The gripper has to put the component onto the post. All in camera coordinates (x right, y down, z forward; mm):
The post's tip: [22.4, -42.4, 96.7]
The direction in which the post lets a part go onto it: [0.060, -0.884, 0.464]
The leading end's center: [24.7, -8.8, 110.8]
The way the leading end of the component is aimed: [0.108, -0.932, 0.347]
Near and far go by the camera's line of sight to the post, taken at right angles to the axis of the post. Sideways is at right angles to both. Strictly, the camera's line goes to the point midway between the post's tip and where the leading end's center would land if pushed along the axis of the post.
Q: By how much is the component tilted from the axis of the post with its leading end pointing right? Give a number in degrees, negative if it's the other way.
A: +4

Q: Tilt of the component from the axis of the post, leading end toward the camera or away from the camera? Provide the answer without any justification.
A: toward

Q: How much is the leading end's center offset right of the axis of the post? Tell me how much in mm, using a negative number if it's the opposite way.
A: -3.0

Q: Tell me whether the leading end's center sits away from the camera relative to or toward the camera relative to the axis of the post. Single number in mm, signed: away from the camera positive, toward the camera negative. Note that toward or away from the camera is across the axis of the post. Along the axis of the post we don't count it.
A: +28.2
